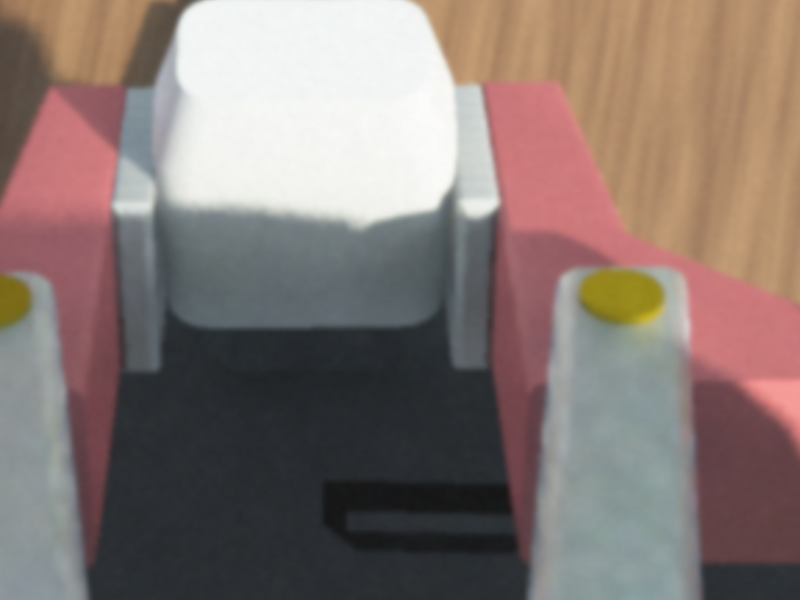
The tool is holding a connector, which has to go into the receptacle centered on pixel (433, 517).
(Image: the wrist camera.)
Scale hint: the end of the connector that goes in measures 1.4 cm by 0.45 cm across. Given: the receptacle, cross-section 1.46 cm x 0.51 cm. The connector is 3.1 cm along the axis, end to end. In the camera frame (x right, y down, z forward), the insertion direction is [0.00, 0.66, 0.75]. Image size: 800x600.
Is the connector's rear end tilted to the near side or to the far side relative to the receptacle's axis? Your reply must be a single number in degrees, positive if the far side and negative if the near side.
0
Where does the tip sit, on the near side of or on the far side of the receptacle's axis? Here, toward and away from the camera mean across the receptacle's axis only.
Far side
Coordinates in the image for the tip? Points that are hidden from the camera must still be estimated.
(305,344)
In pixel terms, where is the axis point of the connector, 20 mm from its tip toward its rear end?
(304,165)
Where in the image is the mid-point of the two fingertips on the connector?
(304,164)
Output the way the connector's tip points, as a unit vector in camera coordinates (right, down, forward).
[0.00, 0.66, 0.75]
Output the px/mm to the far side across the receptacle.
13.8
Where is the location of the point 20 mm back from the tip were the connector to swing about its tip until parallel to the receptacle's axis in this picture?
(304,165)
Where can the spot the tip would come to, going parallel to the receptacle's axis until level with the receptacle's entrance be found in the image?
(305,354)
